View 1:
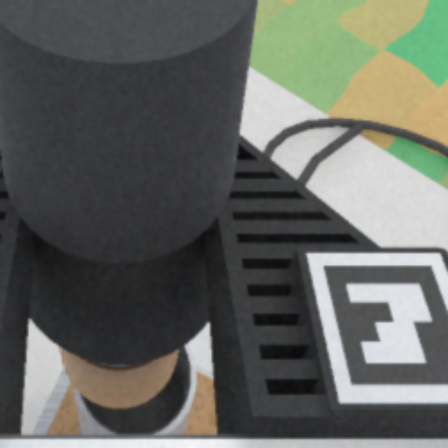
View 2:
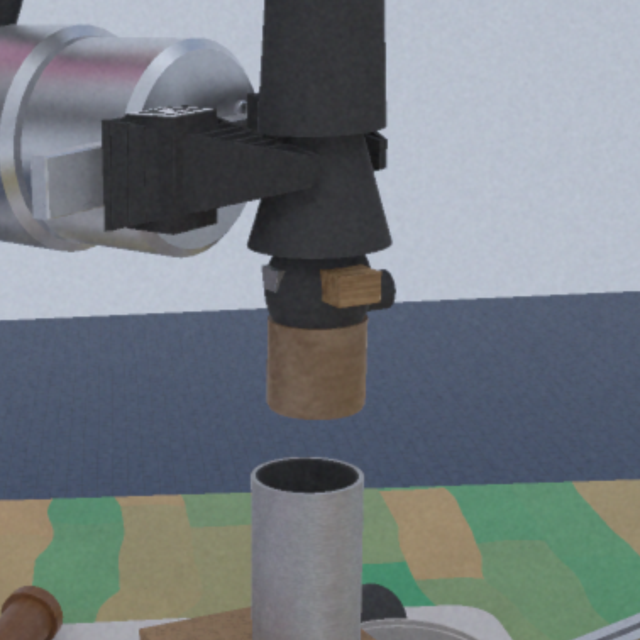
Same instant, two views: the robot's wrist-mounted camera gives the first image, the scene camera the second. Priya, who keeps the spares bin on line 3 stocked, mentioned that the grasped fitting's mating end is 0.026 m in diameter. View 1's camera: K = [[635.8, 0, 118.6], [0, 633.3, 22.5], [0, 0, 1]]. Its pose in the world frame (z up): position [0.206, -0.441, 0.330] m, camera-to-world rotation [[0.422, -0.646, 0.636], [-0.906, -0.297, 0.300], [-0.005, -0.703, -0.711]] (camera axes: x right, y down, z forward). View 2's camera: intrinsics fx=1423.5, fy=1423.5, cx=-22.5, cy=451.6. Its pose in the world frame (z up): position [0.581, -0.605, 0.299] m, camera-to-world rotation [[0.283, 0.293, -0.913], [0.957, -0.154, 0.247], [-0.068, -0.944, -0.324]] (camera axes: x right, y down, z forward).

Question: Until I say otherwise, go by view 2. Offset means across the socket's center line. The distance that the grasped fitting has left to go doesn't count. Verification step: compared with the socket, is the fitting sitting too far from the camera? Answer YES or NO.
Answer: YES

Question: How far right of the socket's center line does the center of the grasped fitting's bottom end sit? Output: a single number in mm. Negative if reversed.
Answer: +2

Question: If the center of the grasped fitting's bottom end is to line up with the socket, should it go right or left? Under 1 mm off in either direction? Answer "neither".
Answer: left

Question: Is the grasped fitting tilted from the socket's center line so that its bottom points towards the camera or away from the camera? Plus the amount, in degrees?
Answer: away, 1°

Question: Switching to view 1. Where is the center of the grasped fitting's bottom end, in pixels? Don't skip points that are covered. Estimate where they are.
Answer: (119, 343)

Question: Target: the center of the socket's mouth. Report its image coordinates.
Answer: (134, 371)

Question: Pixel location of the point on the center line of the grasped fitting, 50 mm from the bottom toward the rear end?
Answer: (119, 235)

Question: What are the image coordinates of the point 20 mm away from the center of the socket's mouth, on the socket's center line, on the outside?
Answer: (135, 342)

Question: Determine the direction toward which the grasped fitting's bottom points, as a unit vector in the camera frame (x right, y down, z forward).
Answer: [0.00, 0.72, 0.70]

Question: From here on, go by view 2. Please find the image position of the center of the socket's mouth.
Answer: (306, 475)

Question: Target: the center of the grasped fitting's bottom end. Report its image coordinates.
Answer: (315, 405)

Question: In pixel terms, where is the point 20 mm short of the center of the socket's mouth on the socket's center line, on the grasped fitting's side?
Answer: (307, 405)

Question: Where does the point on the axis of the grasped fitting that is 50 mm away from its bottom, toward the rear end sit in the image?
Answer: (319, 222)

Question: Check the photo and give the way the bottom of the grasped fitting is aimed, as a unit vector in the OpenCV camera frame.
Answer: [0.06, 0.94, 0.34]

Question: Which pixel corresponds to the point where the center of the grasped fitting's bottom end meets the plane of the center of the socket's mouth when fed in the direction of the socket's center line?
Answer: (314, 471)

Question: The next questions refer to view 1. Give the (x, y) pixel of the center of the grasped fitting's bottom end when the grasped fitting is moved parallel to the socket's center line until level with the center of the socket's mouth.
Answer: (119, 370)

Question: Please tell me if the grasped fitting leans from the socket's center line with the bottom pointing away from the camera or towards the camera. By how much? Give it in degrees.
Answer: towards, 1°

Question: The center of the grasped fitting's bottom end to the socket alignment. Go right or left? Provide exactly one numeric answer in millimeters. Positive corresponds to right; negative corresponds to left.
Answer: +4
